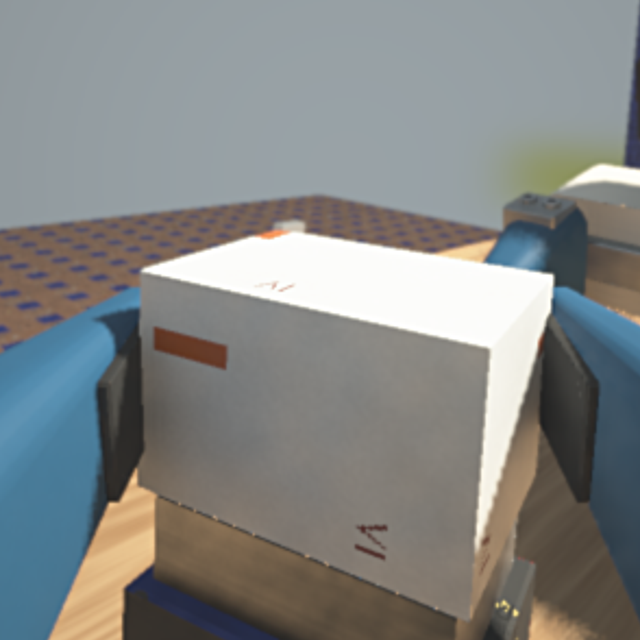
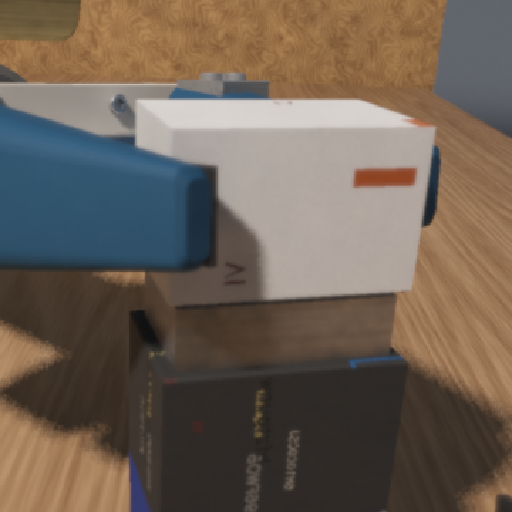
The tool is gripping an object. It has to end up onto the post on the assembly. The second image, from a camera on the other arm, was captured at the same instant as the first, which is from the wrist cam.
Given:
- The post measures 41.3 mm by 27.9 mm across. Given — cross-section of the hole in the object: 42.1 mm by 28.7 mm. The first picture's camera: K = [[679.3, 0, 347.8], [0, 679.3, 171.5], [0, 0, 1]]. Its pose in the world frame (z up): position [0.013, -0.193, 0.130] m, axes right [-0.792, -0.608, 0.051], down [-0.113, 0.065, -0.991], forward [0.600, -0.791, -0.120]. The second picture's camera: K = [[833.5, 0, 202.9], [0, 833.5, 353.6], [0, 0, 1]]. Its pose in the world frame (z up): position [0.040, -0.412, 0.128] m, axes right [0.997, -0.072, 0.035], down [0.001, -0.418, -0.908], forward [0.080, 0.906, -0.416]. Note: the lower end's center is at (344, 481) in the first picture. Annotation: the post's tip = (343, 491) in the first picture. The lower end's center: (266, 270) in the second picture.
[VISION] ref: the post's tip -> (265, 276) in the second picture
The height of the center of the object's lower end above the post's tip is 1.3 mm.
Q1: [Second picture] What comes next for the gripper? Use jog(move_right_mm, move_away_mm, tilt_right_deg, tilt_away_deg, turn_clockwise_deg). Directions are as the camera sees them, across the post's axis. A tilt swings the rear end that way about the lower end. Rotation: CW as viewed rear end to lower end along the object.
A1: jog(0.0, 0.2, 0, 0, 0)

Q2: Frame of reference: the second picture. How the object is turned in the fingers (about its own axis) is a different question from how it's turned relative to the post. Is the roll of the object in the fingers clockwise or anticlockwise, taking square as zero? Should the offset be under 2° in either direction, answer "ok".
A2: clockwise
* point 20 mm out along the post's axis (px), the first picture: (351, 350)
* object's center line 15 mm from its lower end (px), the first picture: (350, 376)
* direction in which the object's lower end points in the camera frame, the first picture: [-0.05, 0.99, 0.12]
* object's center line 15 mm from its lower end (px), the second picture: (271, 192)
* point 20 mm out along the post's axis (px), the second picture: (272, 171)
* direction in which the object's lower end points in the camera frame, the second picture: [-0.03, 0.91, 0.42]
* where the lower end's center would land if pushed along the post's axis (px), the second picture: (265, 276)
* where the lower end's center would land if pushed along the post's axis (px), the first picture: (344, 491)
